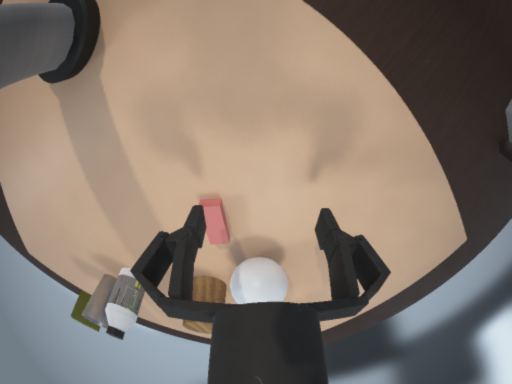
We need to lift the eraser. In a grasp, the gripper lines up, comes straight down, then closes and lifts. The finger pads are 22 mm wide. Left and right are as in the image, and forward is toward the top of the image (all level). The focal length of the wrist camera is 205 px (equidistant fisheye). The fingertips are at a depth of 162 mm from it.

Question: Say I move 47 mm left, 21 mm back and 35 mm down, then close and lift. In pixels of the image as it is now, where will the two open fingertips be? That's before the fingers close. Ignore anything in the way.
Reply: (171, 207) and (259, 211)

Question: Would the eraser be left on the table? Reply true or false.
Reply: false
